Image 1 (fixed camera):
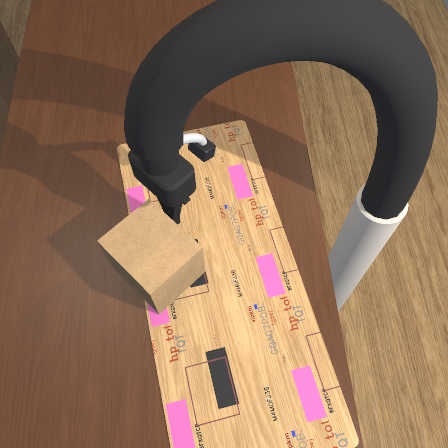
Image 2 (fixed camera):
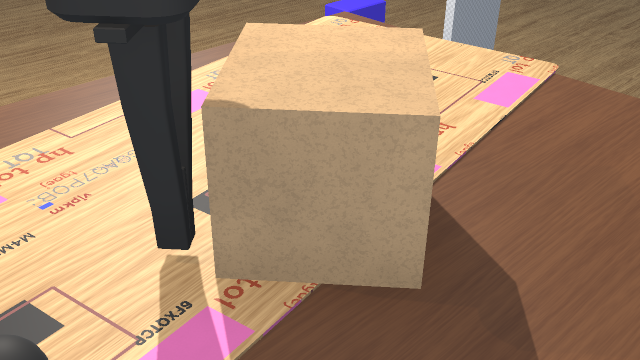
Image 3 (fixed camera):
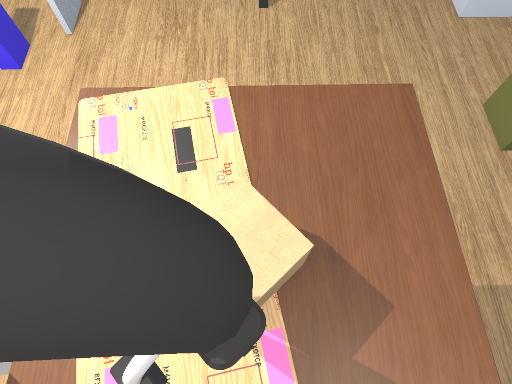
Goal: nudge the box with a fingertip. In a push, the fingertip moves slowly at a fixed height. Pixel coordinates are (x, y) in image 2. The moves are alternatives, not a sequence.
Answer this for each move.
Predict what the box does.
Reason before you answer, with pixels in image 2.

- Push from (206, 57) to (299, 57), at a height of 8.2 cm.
Center of mass: (326, 144)
Looking along the push, its line passes 4.2 cm left of the center of mass.
Pushing on the left turns it clockwise.
Answer: It slides, and turns clockwise by about 20° (seen from above).

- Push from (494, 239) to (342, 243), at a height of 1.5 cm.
Center of mass: (326, 144)
Looking along the push, its line passes 4.7 cm left of the center of mass.
Pushing on the left turns it clockwise.
Answer: It slides, and turns clockwise by about 20° (seen from above).

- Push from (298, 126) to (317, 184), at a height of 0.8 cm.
Center of mass: (326, 144)
The line of the push goes through the center of mass.
That leaves almost no lever to turn it.
Answer: It slides along with almost no turn.
